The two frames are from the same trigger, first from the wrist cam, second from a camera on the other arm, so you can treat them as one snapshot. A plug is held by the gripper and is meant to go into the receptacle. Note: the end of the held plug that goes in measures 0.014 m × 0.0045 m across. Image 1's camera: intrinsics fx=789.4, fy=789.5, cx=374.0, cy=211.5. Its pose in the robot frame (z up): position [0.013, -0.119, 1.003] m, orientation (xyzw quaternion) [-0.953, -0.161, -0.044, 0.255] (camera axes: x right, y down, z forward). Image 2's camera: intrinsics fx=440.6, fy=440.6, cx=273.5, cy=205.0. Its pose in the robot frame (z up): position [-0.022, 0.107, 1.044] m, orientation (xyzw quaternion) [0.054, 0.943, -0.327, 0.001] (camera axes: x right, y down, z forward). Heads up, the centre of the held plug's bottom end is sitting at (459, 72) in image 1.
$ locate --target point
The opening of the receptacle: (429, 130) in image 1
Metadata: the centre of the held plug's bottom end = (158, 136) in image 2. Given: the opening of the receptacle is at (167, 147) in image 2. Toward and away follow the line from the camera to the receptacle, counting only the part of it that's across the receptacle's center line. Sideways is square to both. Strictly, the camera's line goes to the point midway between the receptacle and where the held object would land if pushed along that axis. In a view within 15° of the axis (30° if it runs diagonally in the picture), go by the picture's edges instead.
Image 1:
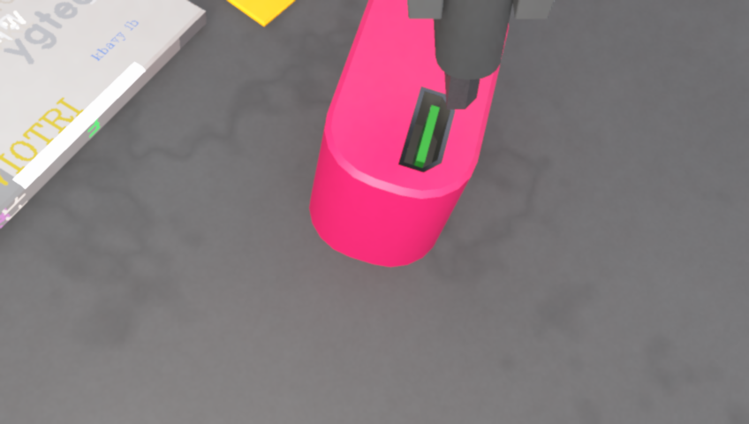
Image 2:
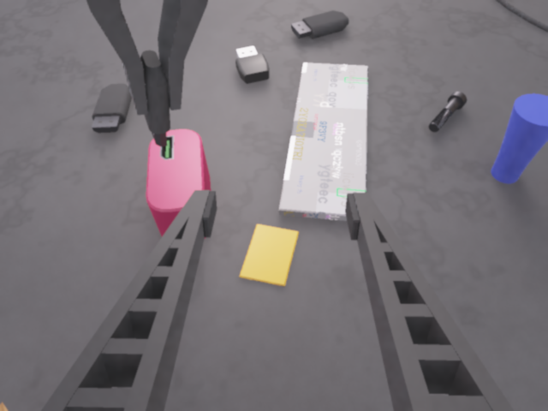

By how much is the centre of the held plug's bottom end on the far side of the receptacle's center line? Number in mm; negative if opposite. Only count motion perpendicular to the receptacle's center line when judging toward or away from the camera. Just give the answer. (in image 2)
-3.4
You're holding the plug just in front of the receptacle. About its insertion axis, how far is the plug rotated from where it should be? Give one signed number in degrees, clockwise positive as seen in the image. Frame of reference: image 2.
-15°
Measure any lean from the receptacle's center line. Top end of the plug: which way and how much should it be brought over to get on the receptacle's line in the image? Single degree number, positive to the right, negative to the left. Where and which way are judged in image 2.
-10°
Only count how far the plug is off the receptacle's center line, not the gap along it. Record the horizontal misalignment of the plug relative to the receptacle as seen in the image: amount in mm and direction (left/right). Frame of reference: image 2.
2.1 mm left
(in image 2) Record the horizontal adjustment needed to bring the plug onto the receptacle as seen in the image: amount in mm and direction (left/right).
2.1 mm right
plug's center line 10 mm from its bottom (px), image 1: (466, 24)
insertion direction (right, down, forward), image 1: [-0.17, 0.47, 0.87]
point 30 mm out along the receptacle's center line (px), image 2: (150, 94)
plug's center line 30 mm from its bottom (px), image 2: (152, 77)
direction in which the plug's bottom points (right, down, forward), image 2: [-0.13, 0.64, 0.76]
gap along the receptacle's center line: 10.7 mm
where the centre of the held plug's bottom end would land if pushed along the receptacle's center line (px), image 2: (164, 153)
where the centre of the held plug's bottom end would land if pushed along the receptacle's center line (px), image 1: (442, 114)
